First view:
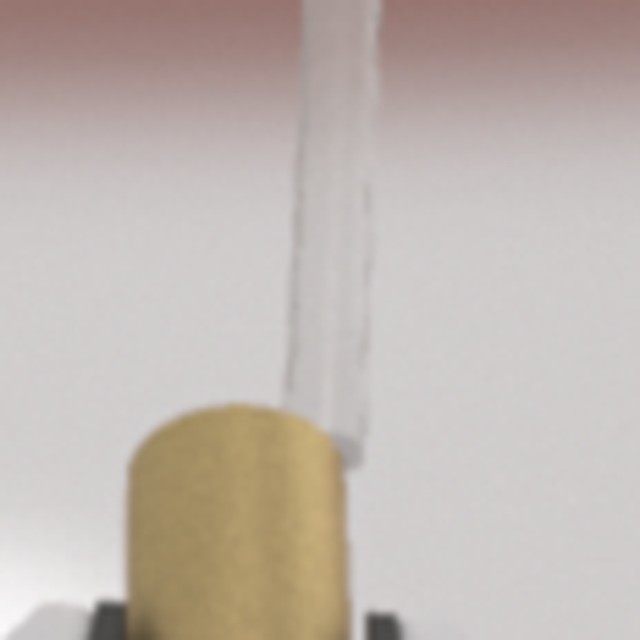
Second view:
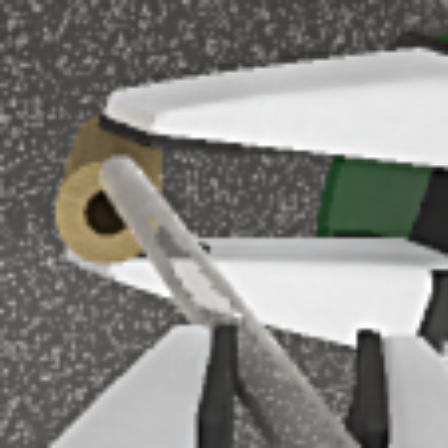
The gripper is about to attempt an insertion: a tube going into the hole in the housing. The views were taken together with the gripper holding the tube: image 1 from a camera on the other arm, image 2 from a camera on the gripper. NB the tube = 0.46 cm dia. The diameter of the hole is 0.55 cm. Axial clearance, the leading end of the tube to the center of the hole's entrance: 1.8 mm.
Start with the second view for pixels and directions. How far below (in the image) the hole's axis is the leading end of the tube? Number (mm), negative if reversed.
-4.7
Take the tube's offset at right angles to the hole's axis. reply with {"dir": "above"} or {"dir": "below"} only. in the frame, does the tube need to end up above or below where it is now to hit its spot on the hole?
{"dir": "below"}
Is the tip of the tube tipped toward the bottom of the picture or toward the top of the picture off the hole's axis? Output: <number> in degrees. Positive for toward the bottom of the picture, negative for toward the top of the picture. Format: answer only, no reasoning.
+0.8
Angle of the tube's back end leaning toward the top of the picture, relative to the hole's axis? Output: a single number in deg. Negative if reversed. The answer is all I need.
+0.8
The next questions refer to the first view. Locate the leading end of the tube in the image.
[322, 455]
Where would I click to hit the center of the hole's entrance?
[235, 479]
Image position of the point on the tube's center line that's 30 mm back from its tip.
[340, 46]
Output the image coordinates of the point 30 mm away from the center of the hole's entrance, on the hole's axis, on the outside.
[230, 119]
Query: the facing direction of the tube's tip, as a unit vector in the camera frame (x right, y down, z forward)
[-0.10, 0.89, -0.45]
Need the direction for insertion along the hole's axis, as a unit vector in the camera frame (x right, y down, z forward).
[-0.06, 0.81, -0.58]
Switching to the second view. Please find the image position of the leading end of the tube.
[119, 176]
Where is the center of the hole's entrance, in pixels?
[107, 213]
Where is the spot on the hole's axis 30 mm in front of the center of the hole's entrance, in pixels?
[98, 278]
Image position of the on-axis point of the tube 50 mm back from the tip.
[194, 280]
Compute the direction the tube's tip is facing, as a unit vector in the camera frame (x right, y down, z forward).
[-0.09, -0.33, 0.94]
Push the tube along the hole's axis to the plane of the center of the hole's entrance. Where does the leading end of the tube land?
[119, 173]
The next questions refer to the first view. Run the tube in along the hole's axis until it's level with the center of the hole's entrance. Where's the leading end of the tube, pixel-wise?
[323, 478]
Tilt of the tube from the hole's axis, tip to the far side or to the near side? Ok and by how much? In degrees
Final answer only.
far side, 8.2 degrees
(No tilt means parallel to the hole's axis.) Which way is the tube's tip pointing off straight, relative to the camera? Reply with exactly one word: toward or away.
away
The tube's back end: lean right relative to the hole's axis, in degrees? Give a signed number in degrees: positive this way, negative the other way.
+3.7
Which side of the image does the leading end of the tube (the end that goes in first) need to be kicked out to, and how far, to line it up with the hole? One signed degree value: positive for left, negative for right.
-3.7°
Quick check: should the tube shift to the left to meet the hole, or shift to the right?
It should shift to the left.
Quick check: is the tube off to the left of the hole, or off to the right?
It's off to the right.
